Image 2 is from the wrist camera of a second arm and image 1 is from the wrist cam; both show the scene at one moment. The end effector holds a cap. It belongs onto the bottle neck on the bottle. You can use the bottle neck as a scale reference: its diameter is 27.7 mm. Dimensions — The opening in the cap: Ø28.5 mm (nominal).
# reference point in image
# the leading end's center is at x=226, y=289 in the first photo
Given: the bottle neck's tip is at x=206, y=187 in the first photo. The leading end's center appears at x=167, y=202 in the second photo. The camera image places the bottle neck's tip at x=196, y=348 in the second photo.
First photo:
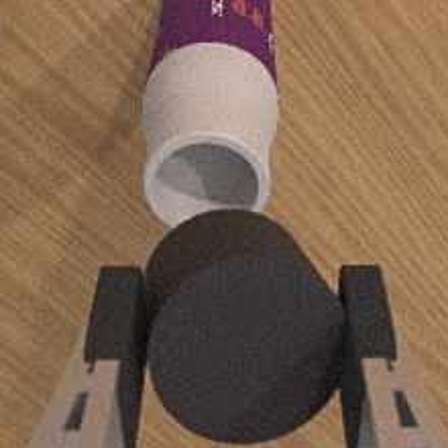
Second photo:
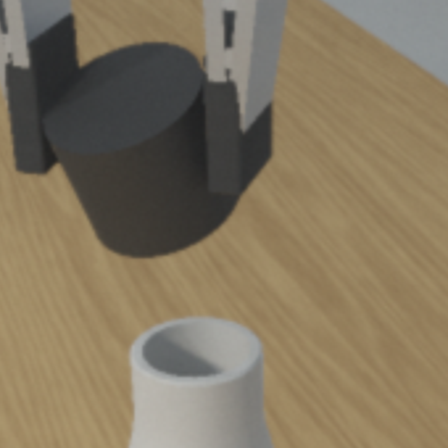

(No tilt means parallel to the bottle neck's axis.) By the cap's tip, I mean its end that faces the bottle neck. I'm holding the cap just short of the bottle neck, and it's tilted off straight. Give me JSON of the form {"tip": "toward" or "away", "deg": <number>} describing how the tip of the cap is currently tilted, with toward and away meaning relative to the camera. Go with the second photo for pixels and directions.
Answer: {"tip": "away", "deg": 16.1}
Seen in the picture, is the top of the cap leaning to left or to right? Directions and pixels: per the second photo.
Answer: left
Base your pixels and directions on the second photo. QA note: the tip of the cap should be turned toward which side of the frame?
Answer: Left
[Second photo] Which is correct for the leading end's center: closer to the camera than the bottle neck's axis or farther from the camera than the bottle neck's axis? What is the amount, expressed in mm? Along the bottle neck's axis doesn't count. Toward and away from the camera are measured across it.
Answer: 2.0 mm farther
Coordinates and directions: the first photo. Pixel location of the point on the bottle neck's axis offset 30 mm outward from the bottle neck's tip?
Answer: x=200, y=279
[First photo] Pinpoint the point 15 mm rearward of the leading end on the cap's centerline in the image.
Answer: x=239, y=321
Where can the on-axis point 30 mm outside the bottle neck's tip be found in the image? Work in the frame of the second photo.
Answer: x=190, y=217
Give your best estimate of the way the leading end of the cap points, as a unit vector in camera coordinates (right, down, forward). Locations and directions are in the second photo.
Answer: [0.33, 0.63, 0.70]
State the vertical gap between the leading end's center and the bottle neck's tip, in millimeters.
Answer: 32.7
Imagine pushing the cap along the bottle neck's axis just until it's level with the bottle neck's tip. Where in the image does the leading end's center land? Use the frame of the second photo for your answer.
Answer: x=174, y=344
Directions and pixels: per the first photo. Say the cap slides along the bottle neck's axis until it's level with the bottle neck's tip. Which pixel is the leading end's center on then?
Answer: x=228, y=188
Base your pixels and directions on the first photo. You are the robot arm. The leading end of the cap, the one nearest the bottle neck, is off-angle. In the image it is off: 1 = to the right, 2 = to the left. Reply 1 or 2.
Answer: 2
